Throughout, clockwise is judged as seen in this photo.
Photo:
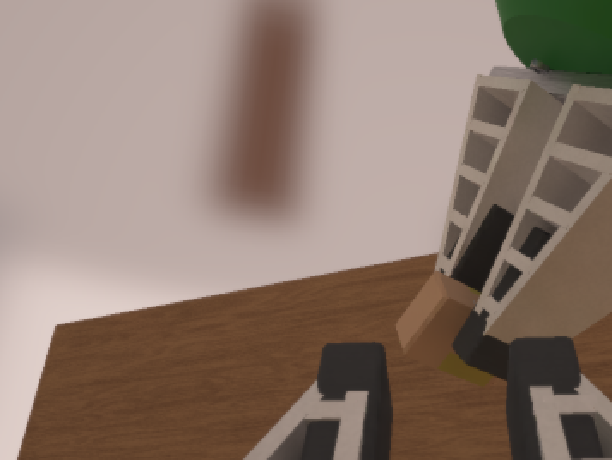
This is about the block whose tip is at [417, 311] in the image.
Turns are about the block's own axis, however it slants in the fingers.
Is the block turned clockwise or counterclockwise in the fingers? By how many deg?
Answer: 12 degrees clockwise
